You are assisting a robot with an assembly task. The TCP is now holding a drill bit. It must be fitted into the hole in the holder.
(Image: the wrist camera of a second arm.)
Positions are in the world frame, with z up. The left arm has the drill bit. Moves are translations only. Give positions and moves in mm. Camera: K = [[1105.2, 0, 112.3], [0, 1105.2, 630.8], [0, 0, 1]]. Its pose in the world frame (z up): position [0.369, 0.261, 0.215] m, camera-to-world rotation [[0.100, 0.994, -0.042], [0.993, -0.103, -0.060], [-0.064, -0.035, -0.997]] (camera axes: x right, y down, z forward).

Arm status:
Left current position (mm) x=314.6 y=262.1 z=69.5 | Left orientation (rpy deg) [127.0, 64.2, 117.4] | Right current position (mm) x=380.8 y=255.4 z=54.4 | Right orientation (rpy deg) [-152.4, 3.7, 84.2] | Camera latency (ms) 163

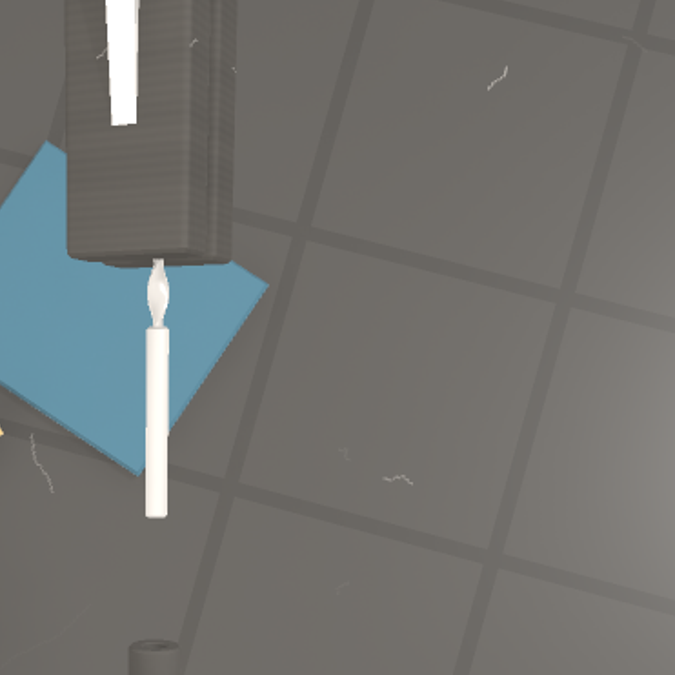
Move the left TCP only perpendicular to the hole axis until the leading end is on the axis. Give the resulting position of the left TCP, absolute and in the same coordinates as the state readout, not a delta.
x=314.6 y=262.1 z=69.5
